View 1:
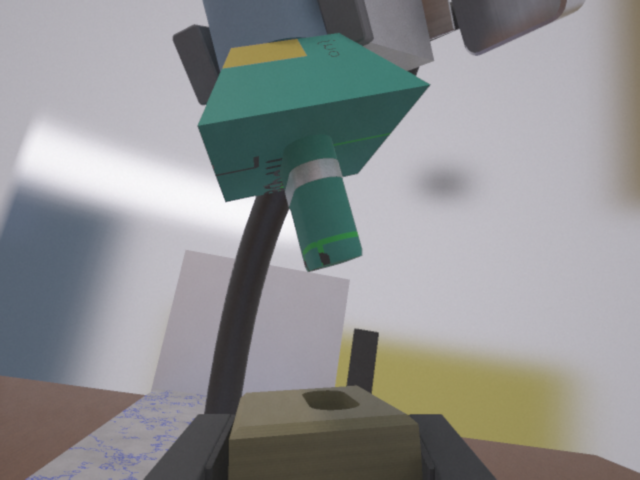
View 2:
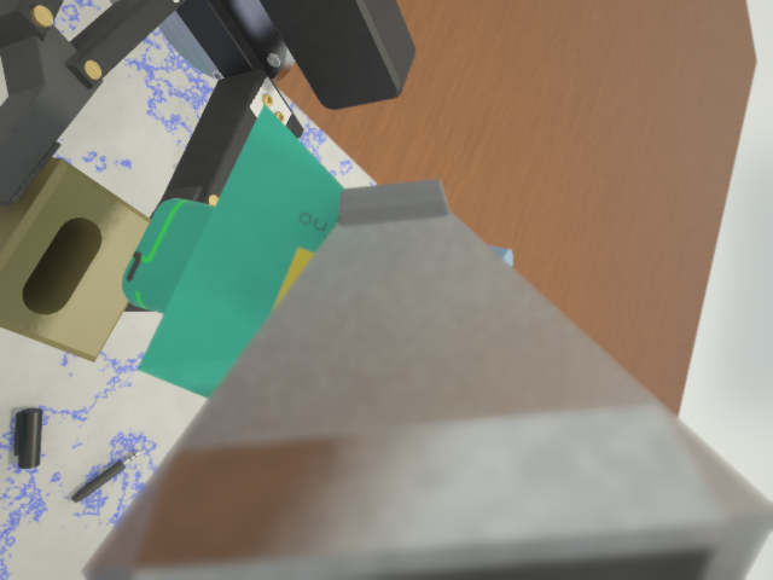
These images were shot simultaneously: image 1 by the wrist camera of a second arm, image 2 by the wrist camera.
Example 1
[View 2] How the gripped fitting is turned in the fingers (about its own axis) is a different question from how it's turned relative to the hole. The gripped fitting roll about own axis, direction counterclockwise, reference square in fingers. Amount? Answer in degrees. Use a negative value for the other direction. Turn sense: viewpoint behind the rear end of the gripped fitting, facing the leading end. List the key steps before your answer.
Across its leading end, its midline runs from (130, 300) to (178, 203)
Square in the fingers, that would run from (114, 281) to (190, 224)
So it's rolled about 32° counterclockwise
Answer: 32

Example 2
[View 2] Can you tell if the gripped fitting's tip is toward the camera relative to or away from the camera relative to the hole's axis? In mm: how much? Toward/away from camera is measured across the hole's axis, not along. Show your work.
View 2: leading end at (155, 250), hole at (64, 265)
View 1: leading end at (332, 264), hole at (328, 398)
Let g be the gap along the axis, d the offset away from view 2's camera, and s the offset downward in view 2
s ≈ -9.5 mm
In view 2 it looks 15.0 mm out along the axis: 0.46 g + 0.89 d + 0.06 s = 15.0
In view 1 it looks 28.9 mm out along the axis: 0.99 g - 0.06 d + 0.16 s = 28.9
Solving: g = 30.8 mm, d = 1.6 mm
Answer: 1.6 mm away

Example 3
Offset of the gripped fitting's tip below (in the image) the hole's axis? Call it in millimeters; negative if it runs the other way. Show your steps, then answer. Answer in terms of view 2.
Leading end at (155, 250), hole at (64, 265)
Gap along the axis ≈ 31.0 mm
Pushed straight in, it lands at (82, 231)
Its miss has a component of 38.3 px up in the image
Scale that way ≈ 4.04 px/mm
Offset = 38.3 / 4.04 = 9.5 mm
Answer: -9.5

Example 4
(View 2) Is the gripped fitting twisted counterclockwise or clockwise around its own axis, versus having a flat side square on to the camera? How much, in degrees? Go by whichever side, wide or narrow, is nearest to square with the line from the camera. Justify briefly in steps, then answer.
Across its leading end, its midline runs from (130, 300) to (178, 203)
Square to the camera, that would run from (141, 304) to (168, 197)
So it's rolled about 17° clockwise
Answer: 17° clockwise

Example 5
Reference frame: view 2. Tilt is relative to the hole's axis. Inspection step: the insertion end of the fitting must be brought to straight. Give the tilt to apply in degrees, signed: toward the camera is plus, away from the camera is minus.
-15°

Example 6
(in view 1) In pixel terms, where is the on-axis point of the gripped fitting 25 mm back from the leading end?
(305, 164)

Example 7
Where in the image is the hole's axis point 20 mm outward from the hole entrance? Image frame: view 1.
(325, 314)

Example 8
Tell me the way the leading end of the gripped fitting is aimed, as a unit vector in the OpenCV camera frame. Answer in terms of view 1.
[0.26, 0.96, -0.10]

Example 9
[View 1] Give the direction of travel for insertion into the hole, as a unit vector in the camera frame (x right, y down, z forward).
[0.04, 0.97, -0.23]

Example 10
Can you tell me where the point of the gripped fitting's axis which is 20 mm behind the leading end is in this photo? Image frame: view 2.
(231, 269)

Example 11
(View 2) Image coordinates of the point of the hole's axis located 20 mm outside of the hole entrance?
(107, 280)

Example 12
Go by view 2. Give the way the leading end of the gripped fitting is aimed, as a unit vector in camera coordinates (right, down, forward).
[-0.93, -0.21, 0.31]

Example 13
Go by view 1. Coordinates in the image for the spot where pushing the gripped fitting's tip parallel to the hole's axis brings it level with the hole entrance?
(339, 406)
